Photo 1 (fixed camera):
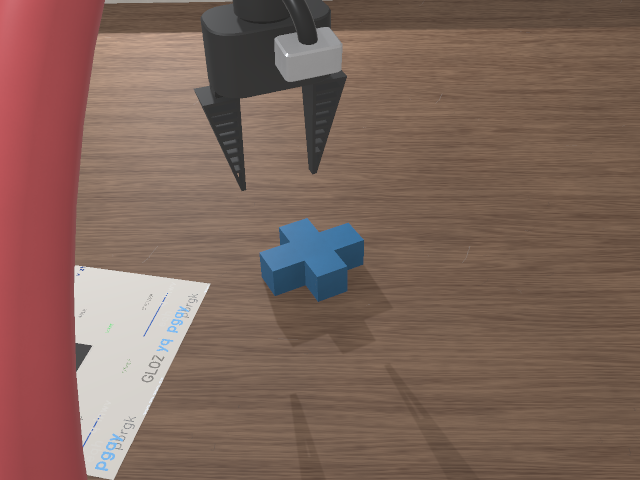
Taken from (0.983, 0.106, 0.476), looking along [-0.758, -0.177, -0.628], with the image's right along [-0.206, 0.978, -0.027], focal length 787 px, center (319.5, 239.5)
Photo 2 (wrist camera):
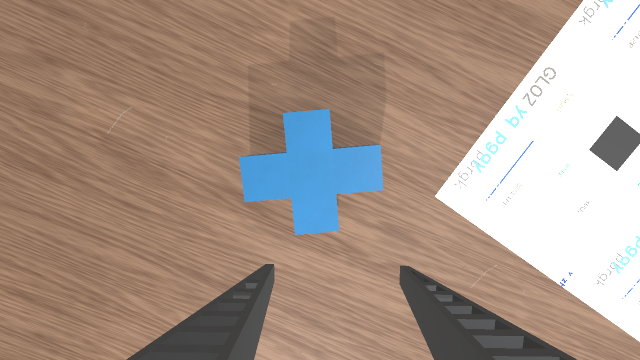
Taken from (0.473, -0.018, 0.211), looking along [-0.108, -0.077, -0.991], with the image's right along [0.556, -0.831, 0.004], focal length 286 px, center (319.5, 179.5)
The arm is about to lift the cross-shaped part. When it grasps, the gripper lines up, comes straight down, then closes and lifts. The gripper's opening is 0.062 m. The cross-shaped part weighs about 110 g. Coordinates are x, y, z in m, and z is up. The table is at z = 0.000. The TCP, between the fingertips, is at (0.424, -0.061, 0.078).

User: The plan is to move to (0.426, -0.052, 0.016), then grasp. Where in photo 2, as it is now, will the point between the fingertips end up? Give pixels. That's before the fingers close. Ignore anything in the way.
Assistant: (321, 225)

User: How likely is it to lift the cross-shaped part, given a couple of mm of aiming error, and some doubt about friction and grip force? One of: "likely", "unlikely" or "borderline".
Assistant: likely

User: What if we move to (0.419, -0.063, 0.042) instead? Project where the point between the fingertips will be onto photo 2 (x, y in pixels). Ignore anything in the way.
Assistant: (331, 255)

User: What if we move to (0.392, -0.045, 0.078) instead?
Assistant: (275, 307)

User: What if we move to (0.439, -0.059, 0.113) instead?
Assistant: (361, 284)
